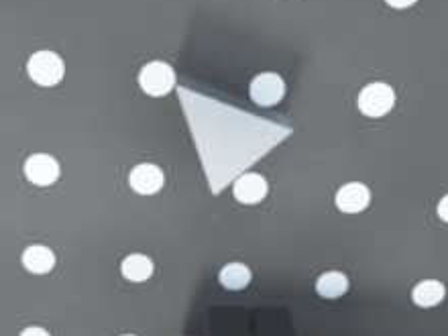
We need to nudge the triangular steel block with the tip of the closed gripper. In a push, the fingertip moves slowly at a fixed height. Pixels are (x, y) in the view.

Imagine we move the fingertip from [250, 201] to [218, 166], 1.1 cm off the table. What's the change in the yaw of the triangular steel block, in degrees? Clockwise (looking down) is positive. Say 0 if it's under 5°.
31
